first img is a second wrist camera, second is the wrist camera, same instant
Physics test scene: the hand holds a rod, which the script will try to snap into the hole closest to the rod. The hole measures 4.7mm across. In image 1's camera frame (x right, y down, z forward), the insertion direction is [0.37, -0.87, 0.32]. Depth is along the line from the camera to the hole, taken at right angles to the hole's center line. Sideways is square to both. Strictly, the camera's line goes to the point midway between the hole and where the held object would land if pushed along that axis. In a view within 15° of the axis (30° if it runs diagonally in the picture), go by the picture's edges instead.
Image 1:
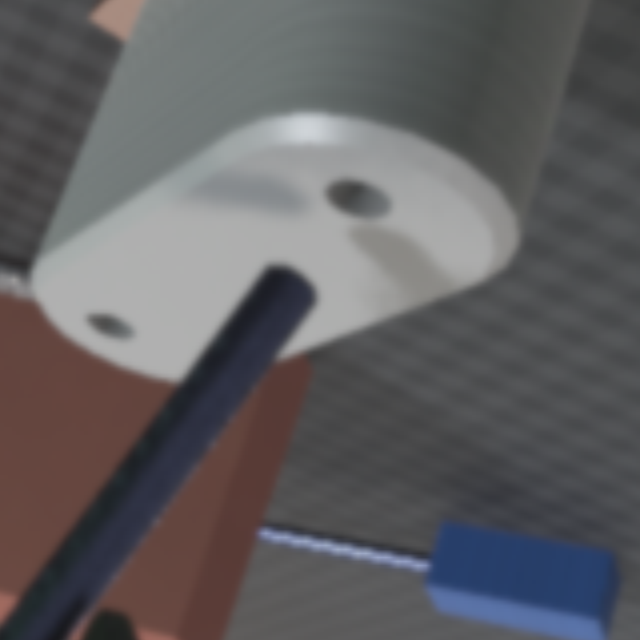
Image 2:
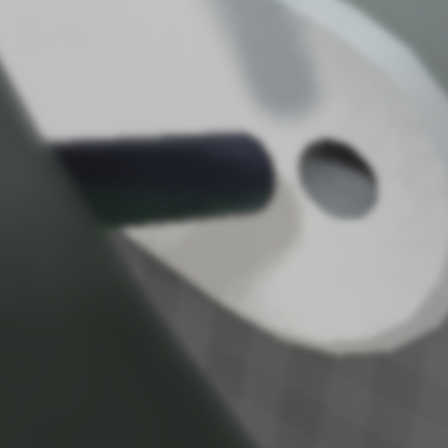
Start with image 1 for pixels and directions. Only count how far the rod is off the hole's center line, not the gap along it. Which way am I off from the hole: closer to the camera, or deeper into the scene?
Deeper into the scene.
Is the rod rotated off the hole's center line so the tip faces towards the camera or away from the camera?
towards
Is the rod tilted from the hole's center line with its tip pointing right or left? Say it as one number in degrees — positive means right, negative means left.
17
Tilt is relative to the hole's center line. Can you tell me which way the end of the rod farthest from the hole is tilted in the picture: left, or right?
Left
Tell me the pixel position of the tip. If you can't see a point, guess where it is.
[296, 278]
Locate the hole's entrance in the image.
[358, 199]
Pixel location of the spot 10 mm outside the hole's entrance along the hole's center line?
[316, 324]
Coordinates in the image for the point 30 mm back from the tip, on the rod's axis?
[37, 628]
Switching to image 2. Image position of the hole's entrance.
[337, 179]
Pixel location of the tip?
[247, 172]
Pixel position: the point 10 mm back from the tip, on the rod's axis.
[129, 181]
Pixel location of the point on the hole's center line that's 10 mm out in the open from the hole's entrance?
[259, 251]
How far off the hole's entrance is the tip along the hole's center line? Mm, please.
5.9 mm
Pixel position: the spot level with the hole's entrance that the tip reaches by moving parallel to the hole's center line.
[294, 133]
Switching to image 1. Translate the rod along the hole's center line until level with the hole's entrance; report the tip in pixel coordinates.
[321, 206]
